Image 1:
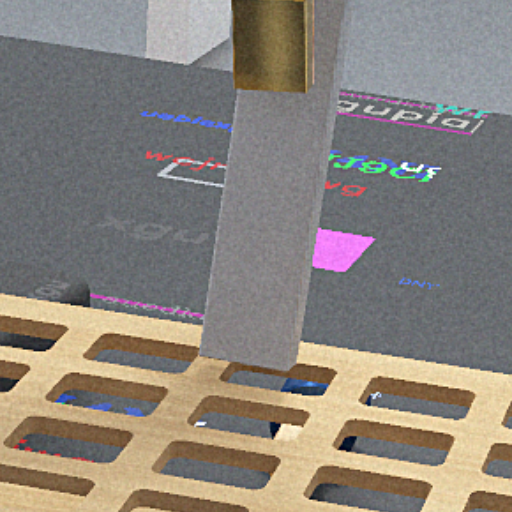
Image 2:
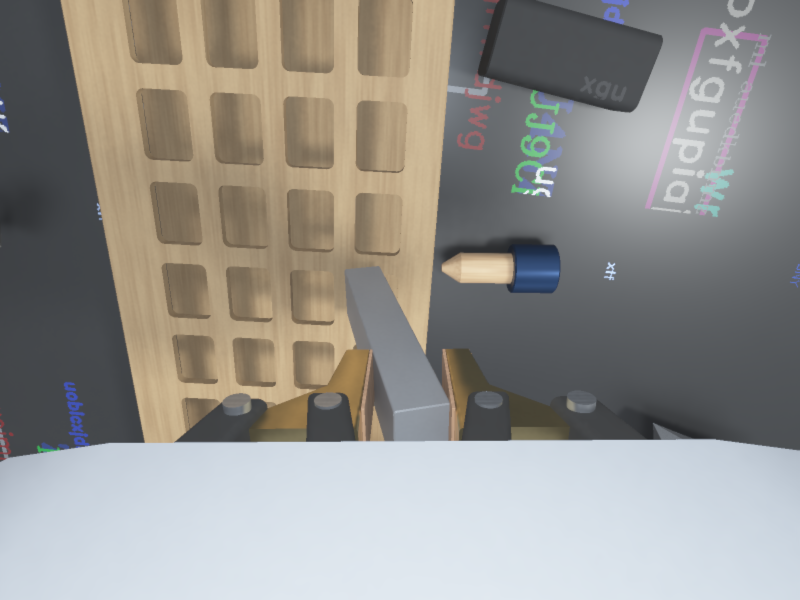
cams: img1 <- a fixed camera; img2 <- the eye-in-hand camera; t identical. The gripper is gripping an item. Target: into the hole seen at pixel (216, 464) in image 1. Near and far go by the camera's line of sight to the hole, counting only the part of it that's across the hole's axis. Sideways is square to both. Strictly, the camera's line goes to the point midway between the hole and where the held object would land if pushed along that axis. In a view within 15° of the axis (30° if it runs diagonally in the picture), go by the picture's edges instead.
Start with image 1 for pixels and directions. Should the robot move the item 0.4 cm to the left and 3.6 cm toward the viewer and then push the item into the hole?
Not yet. Tilt the item's back end 5 degrees to the left and 13 degrees toward the viewer, pivoting on its tip. Turn it 4 degrees clockwise, as seen from its back end. Then make that move, and push it straight in.
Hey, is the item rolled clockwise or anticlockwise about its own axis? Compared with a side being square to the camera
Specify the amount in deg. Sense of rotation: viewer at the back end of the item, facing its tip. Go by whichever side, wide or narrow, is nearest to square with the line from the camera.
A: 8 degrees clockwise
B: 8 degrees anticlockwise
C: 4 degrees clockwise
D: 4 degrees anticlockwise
A
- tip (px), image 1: x=247, y=360
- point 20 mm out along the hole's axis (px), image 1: x=223, y=346
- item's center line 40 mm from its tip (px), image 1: x=283, y=125
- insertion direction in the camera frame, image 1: [-0.07, 0.88, 0.47]
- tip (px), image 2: x=363, y=291
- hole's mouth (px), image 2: x=249, y=295
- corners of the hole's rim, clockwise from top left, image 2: x=225, y=265, x=269, y=268, x=272, y=322, x=230, y=320
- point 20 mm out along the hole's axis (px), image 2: x=228, y=322
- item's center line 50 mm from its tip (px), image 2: x=400, y=384
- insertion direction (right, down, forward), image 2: [0.02, -0.40, 0.92]
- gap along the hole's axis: 0.3 cm
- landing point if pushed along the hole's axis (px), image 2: x=364, y=287
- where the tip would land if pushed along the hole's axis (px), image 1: x=246, y=378
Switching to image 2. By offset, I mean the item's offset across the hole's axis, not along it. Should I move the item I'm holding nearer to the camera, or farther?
I should move it farther.
